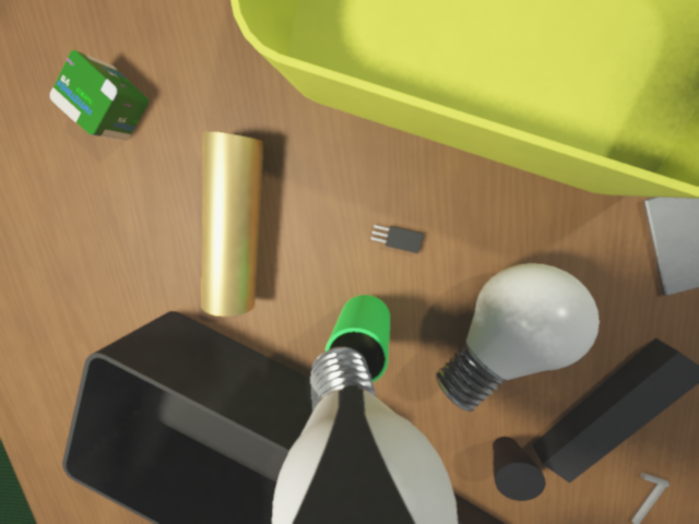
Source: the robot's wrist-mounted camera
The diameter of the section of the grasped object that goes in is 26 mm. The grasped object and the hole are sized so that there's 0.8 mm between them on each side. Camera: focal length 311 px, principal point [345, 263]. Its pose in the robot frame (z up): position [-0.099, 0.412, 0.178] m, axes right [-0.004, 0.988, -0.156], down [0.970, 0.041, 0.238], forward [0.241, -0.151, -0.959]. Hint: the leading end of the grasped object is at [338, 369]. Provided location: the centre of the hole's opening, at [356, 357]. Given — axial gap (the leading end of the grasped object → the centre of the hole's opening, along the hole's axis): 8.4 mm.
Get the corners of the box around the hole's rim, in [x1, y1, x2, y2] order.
[327, 331, 385, 382]
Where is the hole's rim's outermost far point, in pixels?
[349, 381]
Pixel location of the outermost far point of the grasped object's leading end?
[332, 389]
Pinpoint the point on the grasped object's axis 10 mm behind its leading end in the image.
[341, 385]
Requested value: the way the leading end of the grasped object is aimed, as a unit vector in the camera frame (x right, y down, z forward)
[-0.15, -0.36, 0.92]
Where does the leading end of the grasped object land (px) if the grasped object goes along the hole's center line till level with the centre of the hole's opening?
[341, 359]
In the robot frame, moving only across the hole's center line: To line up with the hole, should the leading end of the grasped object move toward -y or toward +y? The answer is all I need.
+y
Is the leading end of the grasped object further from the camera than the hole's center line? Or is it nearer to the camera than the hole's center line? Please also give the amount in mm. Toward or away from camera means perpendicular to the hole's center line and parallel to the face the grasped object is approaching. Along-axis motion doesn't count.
3.2 mm further
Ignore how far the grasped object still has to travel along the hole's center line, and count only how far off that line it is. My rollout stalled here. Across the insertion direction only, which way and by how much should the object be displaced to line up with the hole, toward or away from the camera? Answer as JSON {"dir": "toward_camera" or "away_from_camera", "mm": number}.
{"dir": "toward_camera", "mm": 3.2}
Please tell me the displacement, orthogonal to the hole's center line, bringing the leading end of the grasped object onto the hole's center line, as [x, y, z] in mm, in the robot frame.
[-1.6, 6.9, 0.0]
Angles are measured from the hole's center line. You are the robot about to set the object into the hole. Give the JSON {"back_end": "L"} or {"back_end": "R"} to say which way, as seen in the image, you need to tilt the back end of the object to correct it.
{"back_end": "L"}
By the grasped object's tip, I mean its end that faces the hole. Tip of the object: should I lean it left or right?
Right.
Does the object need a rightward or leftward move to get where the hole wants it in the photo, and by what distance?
Rightward, 6.4 mm
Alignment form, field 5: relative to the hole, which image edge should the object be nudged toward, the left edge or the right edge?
Right edge
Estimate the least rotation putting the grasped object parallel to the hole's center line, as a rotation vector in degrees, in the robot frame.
[17, -7, 0]
